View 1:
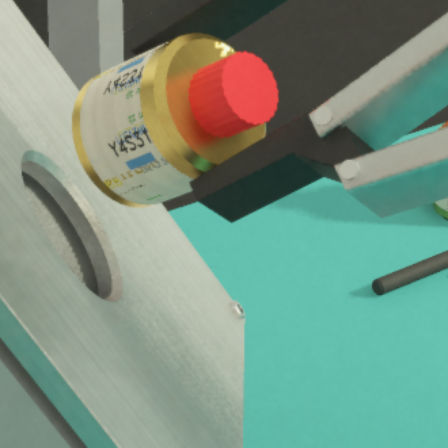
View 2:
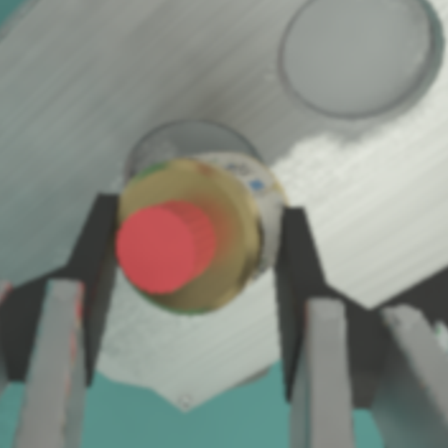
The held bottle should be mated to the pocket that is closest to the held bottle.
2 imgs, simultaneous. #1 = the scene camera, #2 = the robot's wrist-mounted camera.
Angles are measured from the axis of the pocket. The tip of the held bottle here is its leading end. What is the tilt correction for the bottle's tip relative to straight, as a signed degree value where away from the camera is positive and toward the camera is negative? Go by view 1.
-32.7°
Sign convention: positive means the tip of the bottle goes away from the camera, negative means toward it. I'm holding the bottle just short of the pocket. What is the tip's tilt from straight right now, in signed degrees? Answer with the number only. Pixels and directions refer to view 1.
32.7
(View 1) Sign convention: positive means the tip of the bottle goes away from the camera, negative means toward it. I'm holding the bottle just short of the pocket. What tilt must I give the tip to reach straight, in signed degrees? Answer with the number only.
-32.7
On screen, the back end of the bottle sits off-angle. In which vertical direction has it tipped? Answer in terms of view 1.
Down
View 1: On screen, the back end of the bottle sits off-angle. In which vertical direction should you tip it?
Up
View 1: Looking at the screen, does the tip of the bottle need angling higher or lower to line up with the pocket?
Lower
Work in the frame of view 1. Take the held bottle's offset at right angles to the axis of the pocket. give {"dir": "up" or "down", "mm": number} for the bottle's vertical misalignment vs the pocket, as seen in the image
{"dir": "up", "mm": 11.6}
